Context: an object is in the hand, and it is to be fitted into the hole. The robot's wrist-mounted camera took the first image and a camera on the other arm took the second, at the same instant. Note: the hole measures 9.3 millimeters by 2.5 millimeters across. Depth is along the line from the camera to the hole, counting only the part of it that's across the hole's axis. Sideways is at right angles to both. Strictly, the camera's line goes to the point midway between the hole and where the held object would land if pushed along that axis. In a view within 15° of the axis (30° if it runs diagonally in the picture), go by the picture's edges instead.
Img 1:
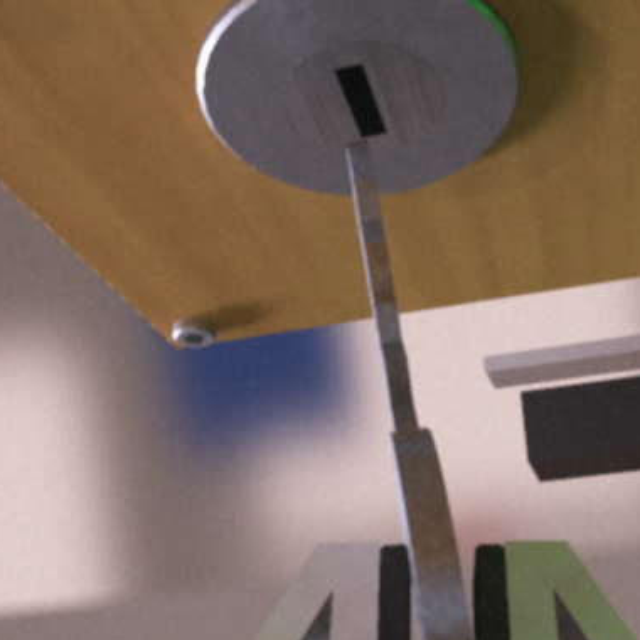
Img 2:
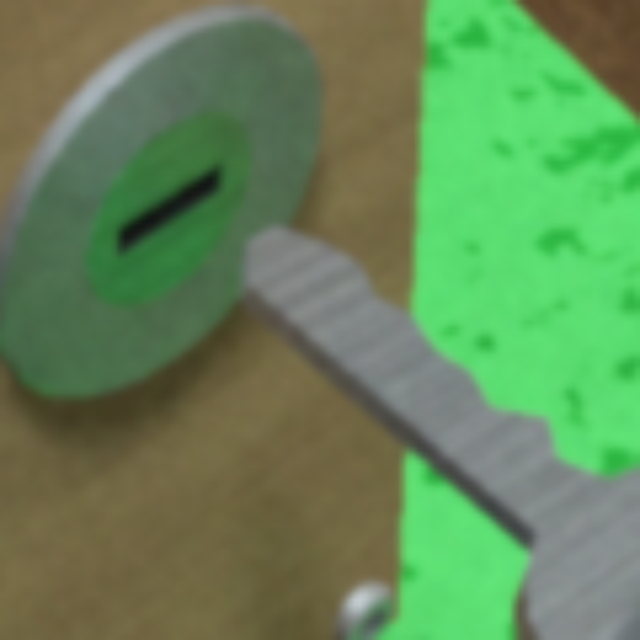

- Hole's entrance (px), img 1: (361, 102)
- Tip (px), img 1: (357, 151)
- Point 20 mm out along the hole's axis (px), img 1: (372, 301)
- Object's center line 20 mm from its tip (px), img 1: (393, 358)
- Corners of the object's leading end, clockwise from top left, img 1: (346, 142), (367, 139), (369, 159), (348, 162)
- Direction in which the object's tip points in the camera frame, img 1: [-0.16, -0.94, 0.29]
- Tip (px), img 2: (259, 243)
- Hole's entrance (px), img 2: (170, 208)
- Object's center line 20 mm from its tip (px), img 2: (482, 432)
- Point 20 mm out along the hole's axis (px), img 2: (386, 371)
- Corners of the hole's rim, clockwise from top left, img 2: (116, 228), (221, 160), (222, 189), (116, 257)
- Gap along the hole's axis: 6.5 mm
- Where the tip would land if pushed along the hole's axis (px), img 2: (191, 192)
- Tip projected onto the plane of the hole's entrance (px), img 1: (354, 88)
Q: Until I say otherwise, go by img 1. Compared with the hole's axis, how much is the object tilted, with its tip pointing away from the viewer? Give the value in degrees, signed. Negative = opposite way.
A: 1
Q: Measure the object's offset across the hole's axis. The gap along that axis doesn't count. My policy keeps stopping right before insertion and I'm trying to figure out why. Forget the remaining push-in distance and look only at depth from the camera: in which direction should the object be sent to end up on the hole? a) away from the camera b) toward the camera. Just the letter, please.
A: a
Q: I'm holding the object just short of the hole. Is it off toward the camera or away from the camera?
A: It's off toward the camera.
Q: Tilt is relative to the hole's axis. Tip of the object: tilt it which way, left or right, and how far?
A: 6° to the right
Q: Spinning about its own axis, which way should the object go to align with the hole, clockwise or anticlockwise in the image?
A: It should go anticlockwise.
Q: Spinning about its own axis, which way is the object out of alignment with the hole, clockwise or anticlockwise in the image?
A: It's out clockwise.
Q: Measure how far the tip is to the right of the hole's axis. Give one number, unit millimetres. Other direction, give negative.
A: -0.6
